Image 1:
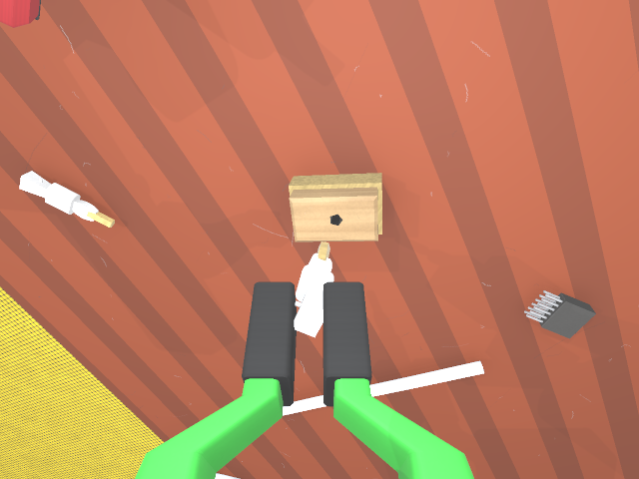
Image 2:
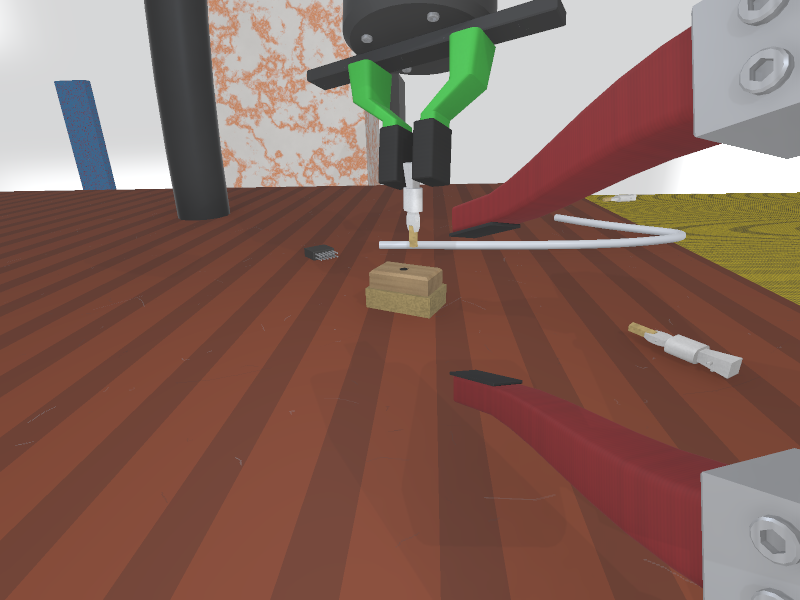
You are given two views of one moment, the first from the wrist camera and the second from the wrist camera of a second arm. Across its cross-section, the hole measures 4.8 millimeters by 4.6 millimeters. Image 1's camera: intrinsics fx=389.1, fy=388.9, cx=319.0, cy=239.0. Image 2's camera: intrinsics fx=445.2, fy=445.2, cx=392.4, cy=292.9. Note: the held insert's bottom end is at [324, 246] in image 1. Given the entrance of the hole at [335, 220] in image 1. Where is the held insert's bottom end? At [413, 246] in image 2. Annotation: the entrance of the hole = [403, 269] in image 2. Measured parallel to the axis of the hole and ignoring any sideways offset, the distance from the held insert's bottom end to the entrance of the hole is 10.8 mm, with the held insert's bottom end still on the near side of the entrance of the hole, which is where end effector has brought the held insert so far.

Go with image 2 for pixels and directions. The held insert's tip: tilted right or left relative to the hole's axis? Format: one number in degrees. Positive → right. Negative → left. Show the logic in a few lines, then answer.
Tip at [413, 246]
30 mm back along its center line: [412, 184]
If it were straight, that would be at [412, 184]
The difference has a component of 0.0 px right
At about 2.12 px/mm, that's 0.0 / 2.12 = 0.0 mm
Its back end leans asin(0.0 / 30) = 0° that way
Final answer: 0
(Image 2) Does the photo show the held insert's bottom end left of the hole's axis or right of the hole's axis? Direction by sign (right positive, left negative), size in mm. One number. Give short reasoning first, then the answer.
Tip at [413, 246], hole at [403, 269]
Gap along the axis ≈ 10.8 mm
Pushed straight in, it lands at [413, 267]
Its miss has a component of 9.8 px right
Scale that way ≈ 1.99 px/mm
Offset = 9.8 / 1.99 = 4.9 mm
Final answer: 4.9
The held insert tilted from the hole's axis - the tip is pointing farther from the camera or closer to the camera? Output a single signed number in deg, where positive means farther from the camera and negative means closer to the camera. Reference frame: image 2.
0
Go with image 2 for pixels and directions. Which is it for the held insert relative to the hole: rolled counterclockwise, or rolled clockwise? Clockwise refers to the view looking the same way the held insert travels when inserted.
Clockwise
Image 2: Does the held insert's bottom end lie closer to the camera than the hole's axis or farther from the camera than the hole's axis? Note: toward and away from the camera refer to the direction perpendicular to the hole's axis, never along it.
Farther
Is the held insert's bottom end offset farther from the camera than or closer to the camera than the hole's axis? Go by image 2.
Farther
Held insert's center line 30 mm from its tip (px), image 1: [312, 300]
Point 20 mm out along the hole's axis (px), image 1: [330, 248]
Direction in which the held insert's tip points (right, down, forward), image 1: [0.13, -0.50, 0.86]
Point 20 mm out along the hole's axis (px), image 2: [403, 229]
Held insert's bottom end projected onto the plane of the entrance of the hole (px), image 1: [328, 231]
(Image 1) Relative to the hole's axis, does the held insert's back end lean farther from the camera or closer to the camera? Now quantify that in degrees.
0°
